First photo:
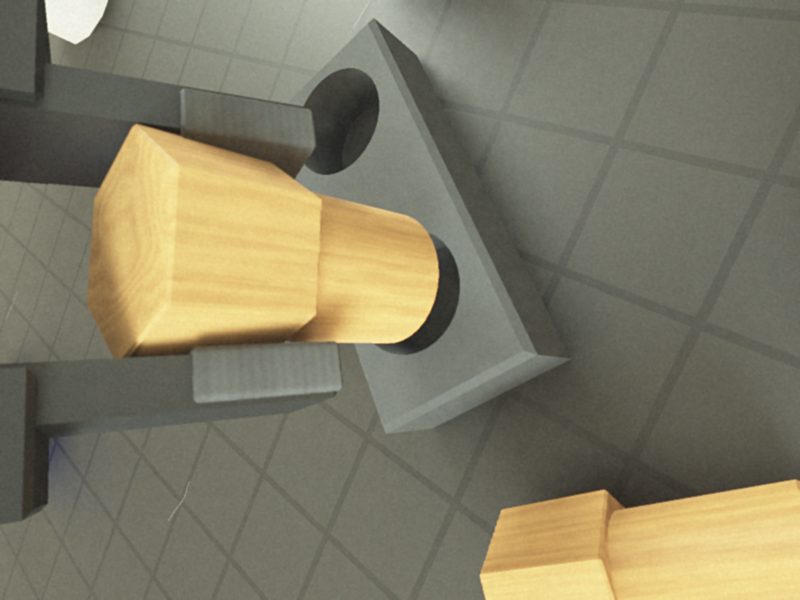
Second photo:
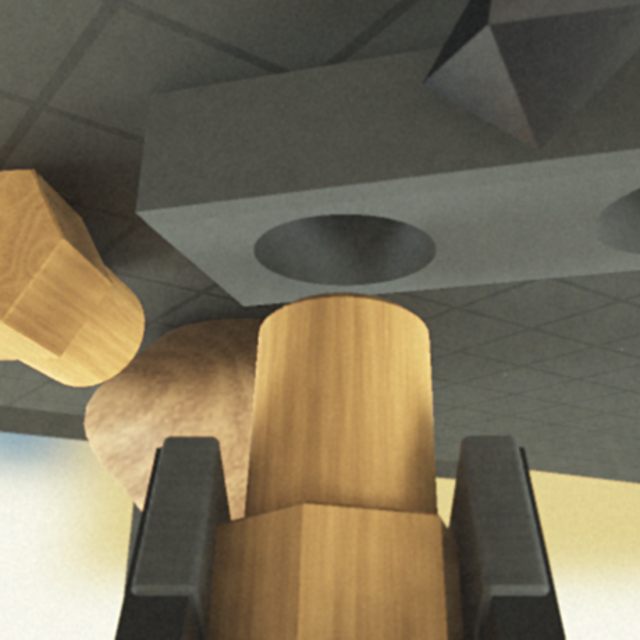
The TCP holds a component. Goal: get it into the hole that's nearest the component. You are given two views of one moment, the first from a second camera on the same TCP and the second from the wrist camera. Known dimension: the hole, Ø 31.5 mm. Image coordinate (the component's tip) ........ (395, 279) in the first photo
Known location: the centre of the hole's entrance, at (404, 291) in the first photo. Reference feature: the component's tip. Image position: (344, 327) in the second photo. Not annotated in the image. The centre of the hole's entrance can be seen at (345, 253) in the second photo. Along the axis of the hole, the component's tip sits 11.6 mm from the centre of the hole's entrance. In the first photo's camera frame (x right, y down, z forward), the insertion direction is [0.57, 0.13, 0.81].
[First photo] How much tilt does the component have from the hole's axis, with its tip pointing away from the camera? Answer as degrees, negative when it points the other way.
-8

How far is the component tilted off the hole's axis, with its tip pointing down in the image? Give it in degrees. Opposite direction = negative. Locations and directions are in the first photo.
-5

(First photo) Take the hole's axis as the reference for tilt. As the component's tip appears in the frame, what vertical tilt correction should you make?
Tip tilted down

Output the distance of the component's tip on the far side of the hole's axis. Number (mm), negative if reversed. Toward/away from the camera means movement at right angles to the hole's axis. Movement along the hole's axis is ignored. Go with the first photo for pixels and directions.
-5.0

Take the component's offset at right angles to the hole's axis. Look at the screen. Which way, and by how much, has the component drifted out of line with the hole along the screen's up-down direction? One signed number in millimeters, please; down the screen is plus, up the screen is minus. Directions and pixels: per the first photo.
-2.3 mm

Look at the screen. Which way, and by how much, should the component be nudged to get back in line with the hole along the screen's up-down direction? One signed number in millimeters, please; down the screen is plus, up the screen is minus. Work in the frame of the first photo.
+2.3 mm
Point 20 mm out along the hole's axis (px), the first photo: (352, 279)
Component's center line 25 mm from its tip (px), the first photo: (305, 267)
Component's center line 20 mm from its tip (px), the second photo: (342, 442)
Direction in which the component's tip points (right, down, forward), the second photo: [0.02, -0.82, 0.57]
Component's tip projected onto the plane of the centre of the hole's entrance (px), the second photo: (343, 265)
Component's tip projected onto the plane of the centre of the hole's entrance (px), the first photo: (422, 286)

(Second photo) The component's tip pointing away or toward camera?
away

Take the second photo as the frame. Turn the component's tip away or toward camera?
toward
